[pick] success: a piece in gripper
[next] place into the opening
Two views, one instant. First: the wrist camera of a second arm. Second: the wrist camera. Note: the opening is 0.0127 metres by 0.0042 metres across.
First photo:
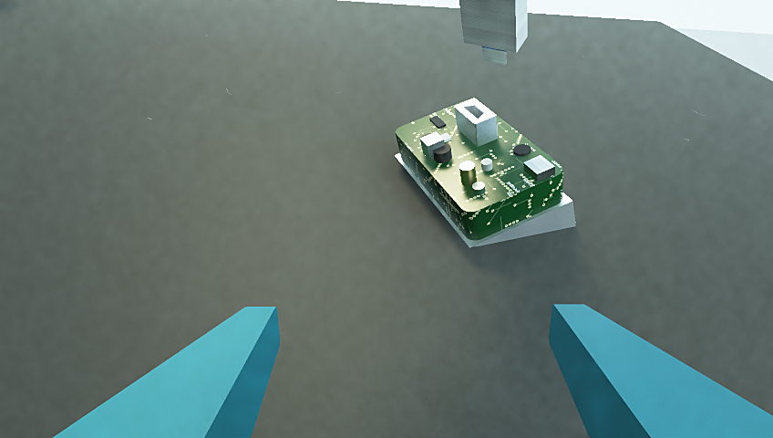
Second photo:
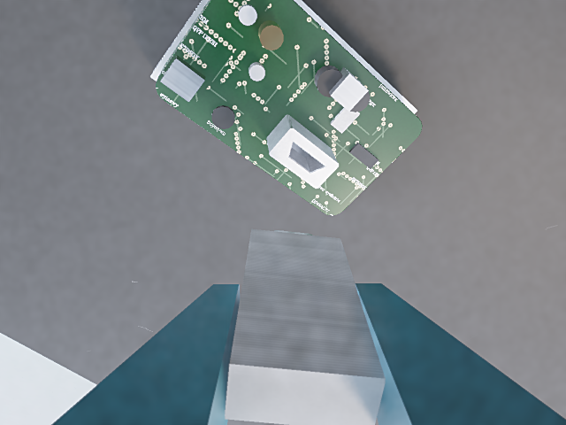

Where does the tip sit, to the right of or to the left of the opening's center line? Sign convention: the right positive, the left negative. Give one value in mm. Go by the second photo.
-8.9
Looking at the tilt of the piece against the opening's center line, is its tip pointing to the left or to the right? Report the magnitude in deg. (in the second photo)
2° right
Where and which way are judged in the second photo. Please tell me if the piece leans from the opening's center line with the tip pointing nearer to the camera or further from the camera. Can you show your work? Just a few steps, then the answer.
If it were straight, the piece would be seen about 36° from end-on
It's seen about 23° from end-on
Its tail end leans 36 - 23 = 13° nearer to the camera, so its tip points further from the camera
=> Further
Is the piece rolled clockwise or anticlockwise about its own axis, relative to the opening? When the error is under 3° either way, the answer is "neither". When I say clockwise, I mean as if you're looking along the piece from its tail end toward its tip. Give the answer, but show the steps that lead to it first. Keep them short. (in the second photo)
Across its tip, its midline runs from (276, 234) to (308, 237)
Matched to the opening, that would run from (280, 226) to (304, 245)
So it's rolled about 33° anticlockwise
=> Anticlockwise
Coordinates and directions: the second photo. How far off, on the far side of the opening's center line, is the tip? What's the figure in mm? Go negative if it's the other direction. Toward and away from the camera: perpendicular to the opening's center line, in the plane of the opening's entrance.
15.2
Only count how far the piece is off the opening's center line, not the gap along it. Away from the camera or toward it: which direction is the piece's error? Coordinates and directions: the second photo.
Away from the camera.
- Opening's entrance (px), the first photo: (474, 110)
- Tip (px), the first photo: (496, 60)
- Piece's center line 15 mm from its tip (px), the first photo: (494, 30)
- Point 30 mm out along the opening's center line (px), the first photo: (467, 43)
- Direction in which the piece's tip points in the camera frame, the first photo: [0.21, 0.56, 0.80]
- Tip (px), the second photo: (292, 236)
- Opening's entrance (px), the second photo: (304, 159)
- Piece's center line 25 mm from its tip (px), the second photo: (295, 278)
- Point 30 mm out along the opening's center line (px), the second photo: (322, 214)
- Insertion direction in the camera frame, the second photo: [-0.09, -0.53, 0.84]
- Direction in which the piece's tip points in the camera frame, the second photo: [0.00, -0.34, 0.94]
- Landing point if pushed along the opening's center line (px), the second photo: (287, 209)
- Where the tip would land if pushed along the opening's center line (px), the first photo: (498, 91)
